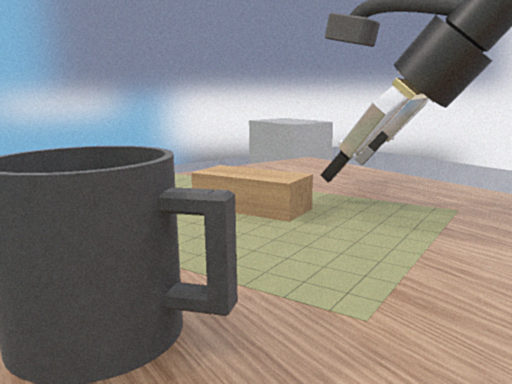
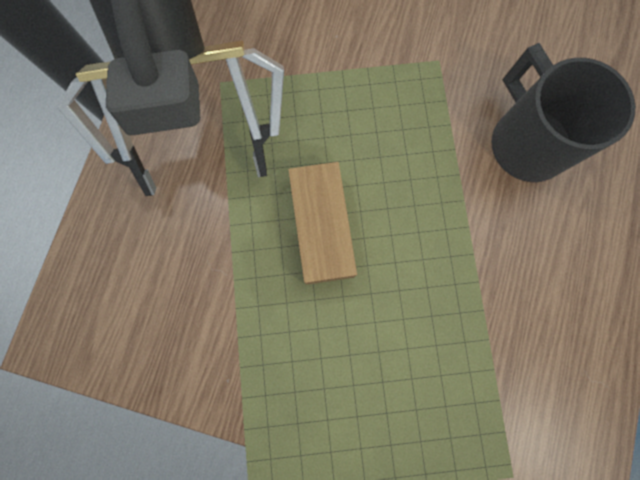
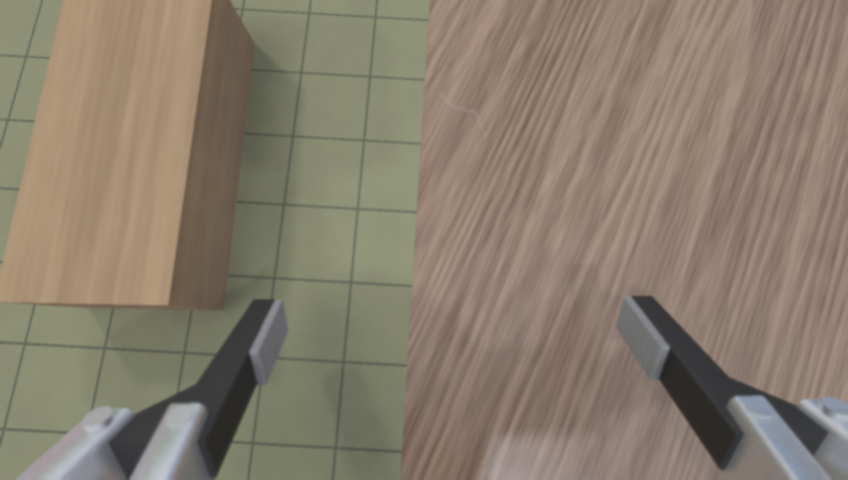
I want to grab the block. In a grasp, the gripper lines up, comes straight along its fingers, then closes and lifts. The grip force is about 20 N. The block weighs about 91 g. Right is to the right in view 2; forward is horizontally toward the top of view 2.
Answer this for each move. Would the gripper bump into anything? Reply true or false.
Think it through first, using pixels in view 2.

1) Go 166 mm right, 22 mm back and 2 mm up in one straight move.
Path of the gripper's tip: (207, 183) to (390, 206)
Height above the table: 24 mm to 27 mm
After 21 mm, a finger hits the block at (288, 168).
Answer: true
